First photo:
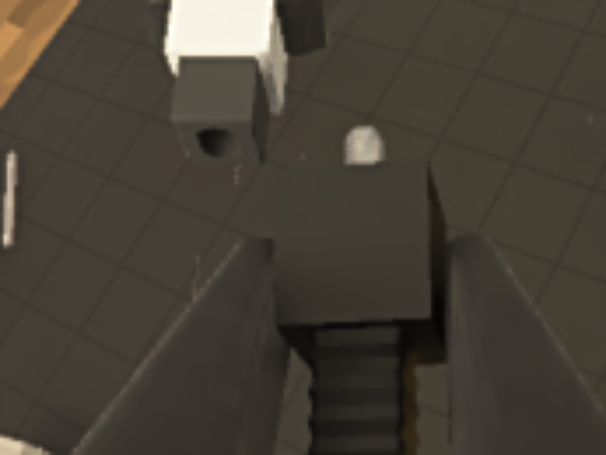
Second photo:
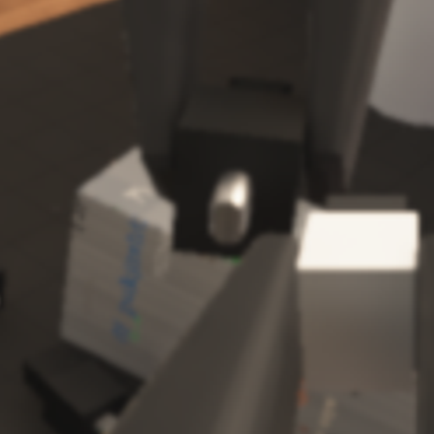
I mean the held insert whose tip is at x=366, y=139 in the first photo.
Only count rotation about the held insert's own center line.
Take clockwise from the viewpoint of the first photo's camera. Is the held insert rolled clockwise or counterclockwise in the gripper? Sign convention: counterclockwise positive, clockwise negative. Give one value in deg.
8

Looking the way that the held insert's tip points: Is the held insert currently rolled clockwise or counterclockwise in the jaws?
Counterclockwise

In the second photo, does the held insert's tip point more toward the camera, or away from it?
Toward

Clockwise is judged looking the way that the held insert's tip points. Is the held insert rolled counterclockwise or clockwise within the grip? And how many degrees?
Counterclockwise, 8°
